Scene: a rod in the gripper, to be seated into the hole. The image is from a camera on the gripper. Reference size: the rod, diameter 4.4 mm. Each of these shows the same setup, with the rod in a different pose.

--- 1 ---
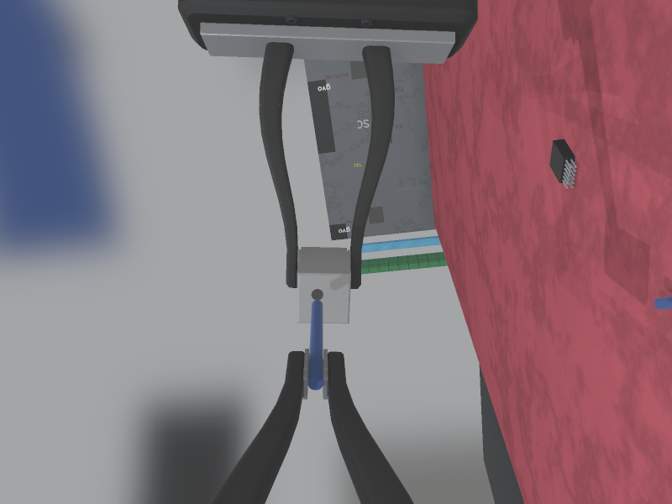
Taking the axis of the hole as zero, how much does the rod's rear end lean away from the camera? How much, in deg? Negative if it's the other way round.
0
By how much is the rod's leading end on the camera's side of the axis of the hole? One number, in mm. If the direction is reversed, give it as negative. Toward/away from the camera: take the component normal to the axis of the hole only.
0
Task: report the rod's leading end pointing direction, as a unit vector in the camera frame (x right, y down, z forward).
[-0.03, -0.29, 0.96]
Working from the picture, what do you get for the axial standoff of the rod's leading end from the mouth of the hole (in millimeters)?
11 mm

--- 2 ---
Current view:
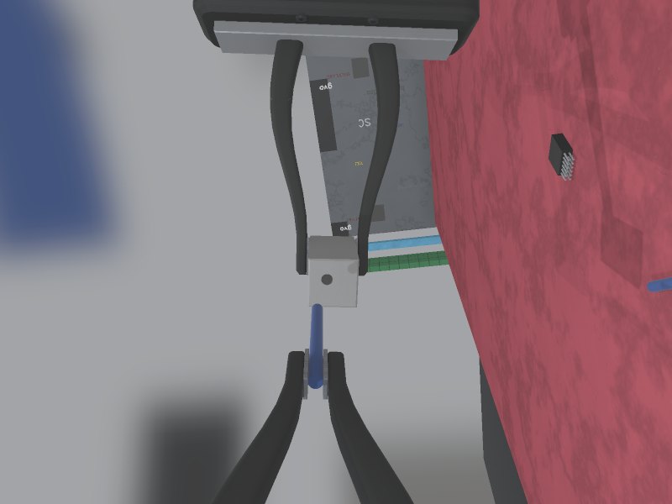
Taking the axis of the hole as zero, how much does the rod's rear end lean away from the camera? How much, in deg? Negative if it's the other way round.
-2
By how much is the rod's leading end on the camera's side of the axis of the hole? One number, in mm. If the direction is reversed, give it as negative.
-4
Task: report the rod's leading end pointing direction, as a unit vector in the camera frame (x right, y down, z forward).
[-0.03, -0.25, 0.97]
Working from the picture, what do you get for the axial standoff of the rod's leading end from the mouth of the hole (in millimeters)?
23 mm

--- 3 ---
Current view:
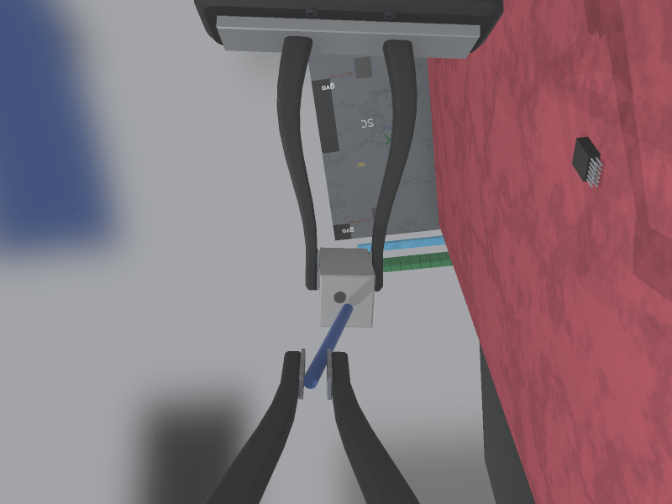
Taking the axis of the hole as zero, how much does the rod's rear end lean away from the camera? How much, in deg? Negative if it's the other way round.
-3
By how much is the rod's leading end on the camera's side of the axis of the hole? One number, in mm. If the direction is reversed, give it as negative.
-3
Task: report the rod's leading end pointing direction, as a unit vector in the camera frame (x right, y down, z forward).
[0.21, -0.26, 0.94]
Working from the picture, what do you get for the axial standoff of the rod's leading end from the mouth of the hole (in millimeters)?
4 mm
